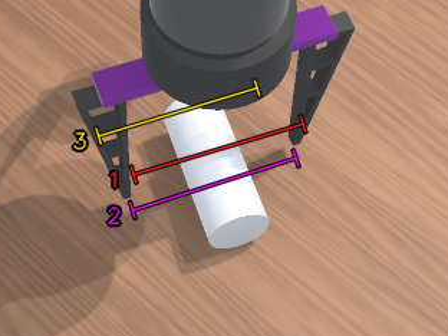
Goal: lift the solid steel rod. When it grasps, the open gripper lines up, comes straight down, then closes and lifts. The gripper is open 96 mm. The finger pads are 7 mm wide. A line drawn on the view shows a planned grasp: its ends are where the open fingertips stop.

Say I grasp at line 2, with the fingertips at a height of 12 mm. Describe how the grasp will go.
It's held firmly, and lifts cleanly.
